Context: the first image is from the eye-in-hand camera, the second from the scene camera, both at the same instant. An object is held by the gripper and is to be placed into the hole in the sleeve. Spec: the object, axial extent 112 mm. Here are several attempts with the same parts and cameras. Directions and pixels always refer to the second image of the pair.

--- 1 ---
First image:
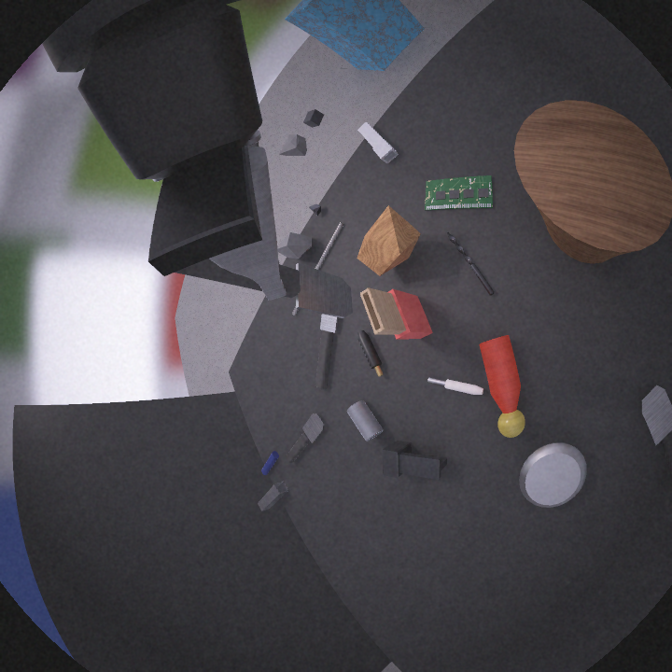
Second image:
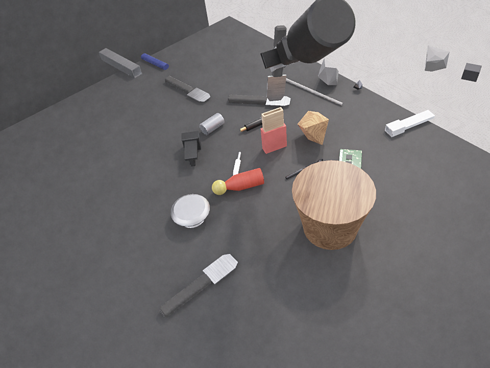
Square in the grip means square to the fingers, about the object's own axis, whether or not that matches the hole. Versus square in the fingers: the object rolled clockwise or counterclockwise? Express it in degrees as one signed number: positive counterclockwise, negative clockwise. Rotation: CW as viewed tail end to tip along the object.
-11.8
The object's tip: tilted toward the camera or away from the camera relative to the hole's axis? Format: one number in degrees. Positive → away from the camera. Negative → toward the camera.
-3.0
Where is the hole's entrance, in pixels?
(272, 111)

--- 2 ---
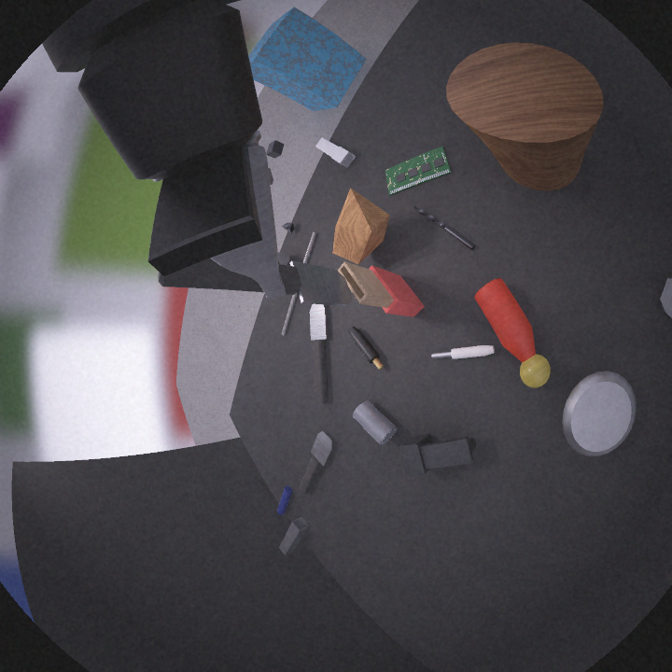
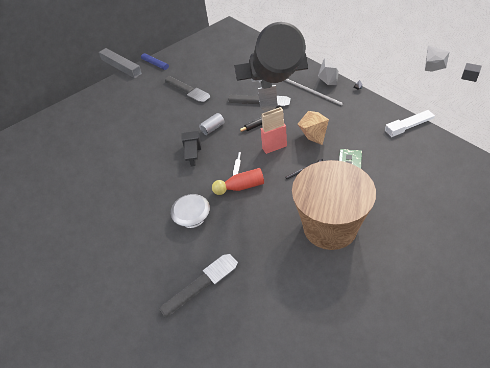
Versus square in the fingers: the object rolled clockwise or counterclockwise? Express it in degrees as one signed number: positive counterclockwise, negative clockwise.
0.0
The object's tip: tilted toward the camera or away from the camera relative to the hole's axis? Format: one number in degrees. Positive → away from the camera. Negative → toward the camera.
-0.9
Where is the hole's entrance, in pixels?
(272, 111)

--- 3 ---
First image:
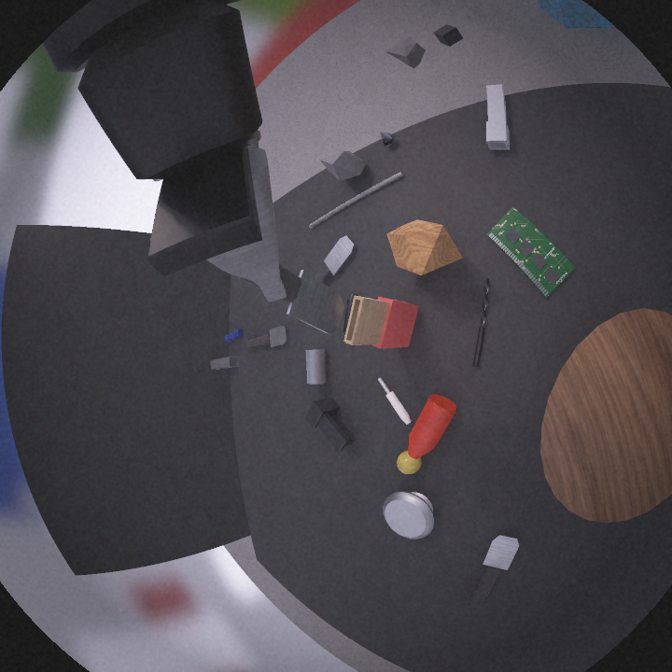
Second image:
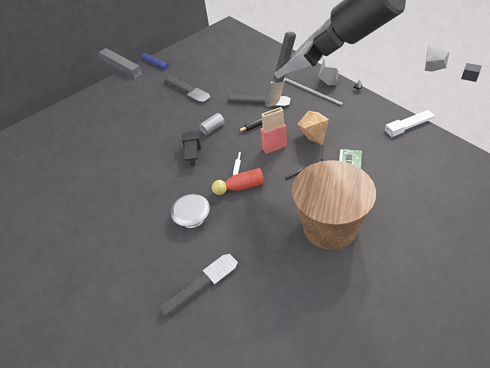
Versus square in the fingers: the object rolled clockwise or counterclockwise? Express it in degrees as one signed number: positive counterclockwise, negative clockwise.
-29.5
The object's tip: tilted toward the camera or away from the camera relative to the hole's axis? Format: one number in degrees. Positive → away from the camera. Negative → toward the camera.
-7.1
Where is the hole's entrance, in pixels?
(272, 111)

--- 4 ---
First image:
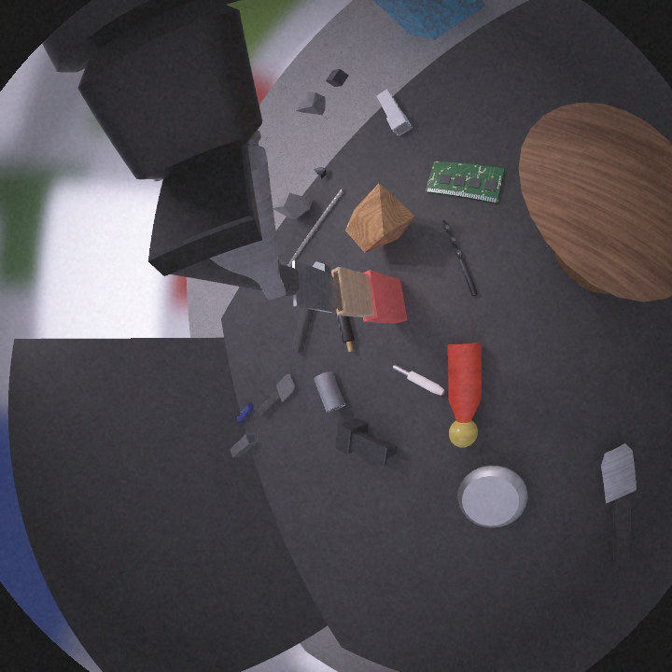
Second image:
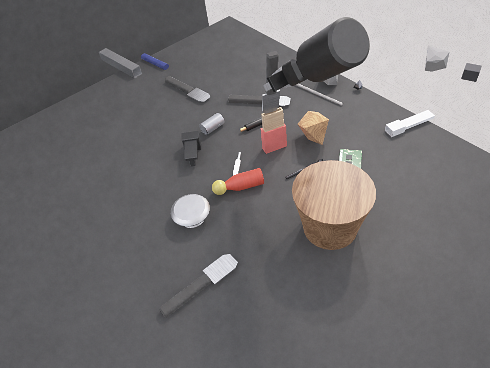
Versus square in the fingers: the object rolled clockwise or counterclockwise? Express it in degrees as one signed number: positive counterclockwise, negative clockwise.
-16.7
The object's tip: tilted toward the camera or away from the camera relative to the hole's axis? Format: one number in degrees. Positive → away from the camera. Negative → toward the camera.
10.2
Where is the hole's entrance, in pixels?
(272, 111)

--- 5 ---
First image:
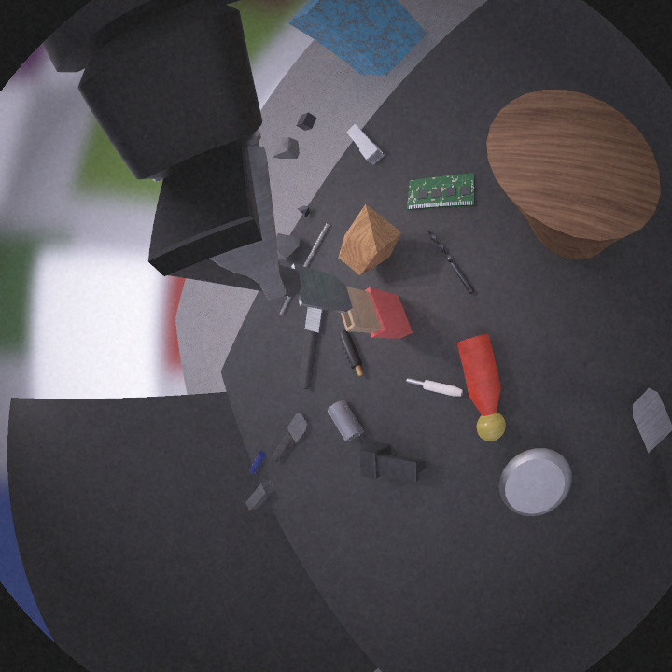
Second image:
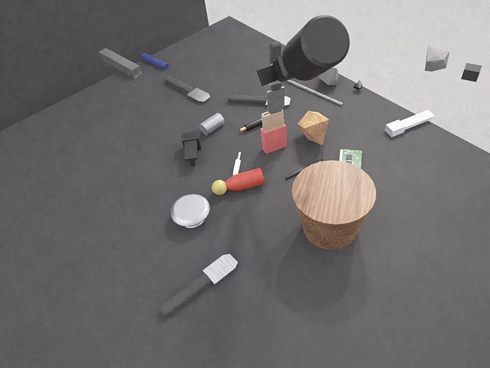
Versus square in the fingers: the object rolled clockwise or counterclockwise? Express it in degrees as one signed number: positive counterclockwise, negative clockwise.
0.0
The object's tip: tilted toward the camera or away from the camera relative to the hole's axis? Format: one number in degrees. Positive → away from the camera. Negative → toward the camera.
-0.2
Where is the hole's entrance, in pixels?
(272, 111)
